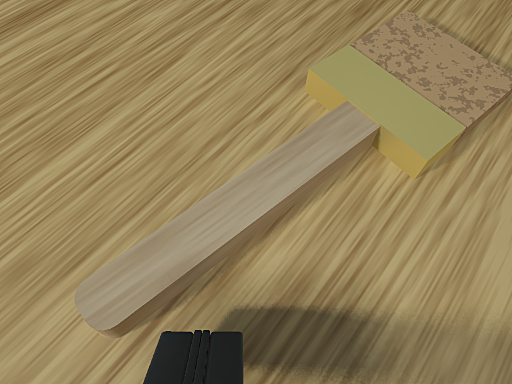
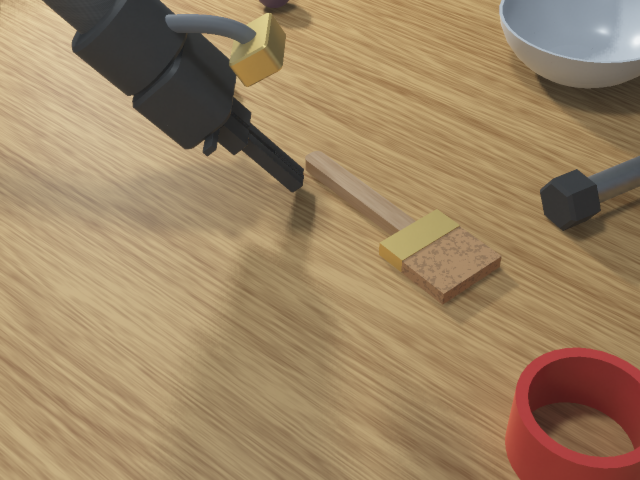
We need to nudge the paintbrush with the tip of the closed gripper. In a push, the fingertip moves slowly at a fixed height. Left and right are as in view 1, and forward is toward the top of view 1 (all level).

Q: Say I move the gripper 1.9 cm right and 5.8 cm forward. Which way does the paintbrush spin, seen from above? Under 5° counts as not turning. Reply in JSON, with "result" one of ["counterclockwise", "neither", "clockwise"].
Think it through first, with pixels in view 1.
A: The push goes from [202, 350] to [266, 183].
In view 1, it goes mostly up.
The center of mass is at [359, 122]. Projected to the push's height, it's at [361, 118].
The push's line passes left of the center of mass.
Pushing up, left of the center of mass, turns it clockwise.
Answer: {"result": "clockwise"}
